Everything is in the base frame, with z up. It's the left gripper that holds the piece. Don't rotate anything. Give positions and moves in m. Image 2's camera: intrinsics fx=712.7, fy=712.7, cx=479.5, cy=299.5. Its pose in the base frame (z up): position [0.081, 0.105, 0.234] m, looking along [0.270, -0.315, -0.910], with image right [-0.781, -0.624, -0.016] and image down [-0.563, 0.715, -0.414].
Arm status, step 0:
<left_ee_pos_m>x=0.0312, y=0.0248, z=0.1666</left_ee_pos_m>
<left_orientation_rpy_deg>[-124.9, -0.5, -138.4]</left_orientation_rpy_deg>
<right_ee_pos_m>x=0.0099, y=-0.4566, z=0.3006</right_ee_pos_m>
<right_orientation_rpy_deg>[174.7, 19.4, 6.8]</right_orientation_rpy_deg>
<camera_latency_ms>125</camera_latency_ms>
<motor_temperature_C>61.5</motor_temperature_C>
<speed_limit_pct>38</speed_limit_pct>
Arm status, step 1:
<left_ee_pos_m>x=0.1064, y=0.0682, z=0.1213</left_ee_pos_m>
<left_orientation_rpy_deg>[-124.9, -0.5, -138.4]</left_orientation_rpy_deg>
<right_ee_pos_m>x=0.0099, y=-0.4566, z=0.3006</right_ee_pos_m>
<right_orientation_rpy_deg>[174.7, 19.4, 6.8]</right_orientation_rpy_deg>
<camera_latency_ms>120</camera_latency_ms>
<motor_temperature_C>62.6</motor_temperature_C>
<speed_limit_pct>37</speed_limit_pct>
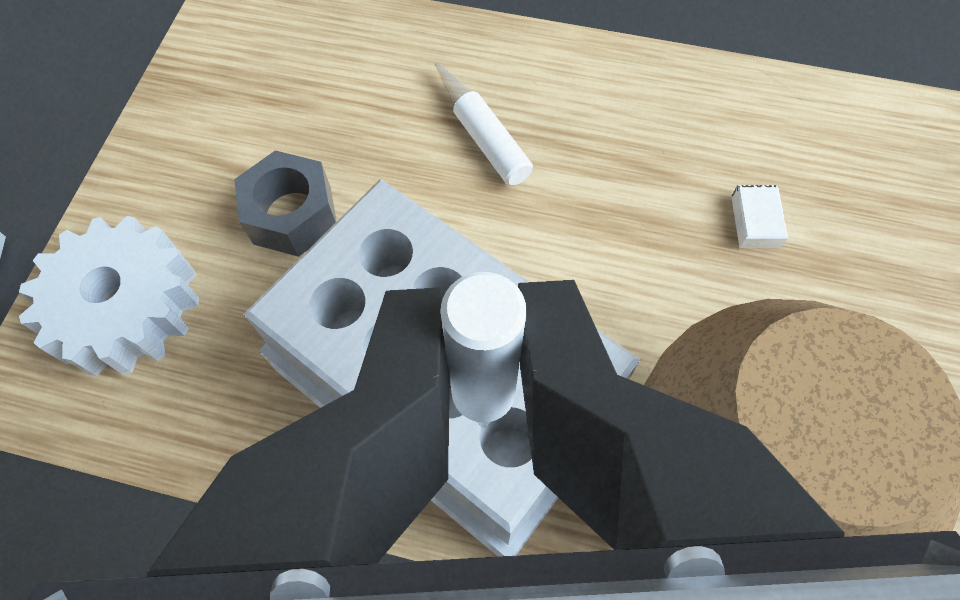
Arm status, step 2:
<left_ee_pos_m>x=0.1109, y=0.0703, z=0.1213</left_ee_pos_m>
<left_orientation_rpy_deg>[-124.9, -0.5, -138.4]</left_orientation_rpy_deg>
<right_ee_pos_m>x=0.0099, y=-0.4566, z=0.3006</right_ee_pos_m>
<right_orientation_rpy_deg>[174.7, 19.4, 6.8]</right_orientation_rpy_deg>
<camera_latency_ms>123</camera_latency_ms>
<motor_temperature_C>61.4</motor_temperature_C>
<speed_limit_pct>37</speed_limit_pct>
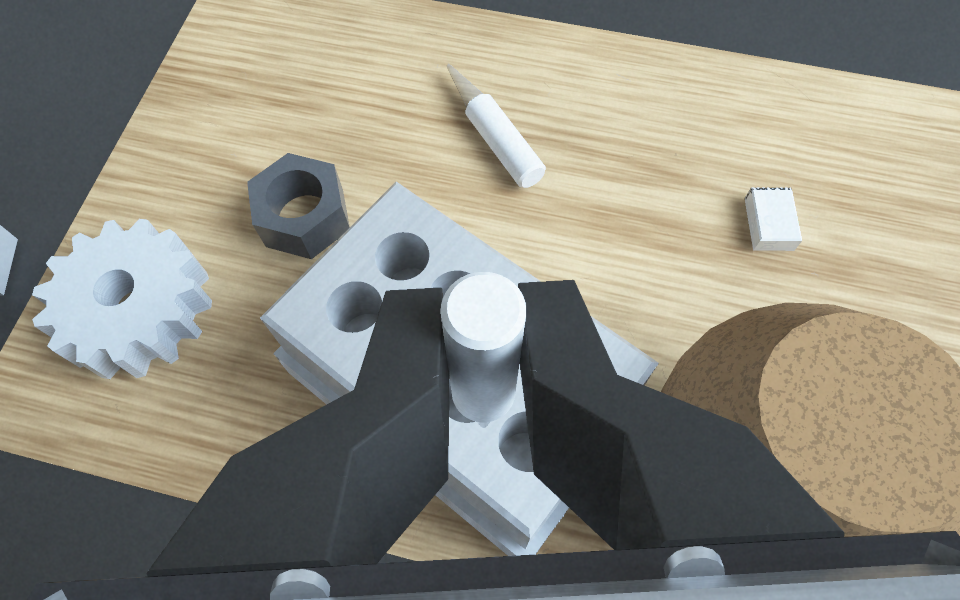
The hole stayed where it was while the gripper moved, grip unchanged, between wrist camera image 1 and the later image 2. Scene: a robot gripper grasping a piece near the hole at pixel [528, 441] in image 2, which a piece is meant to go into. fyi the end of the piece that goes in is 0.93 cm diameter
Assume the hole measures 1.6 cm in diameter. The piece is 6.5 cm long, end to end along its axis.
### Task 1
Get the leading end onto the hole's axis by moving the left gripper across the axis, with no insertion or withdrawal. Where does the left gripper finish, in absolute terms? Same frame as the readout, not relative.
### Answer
x=0.1033, y=0.0614, z=0.1213
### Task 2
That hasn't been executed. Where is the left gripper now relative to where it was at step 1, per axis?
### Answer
x=0.0045, y=0.0021, z=0.0000
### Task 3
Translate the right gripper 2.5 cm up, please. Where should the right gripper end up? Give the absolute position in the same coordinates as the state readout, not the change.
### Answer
x=0.0099, y=-0.4566, z=0.3256
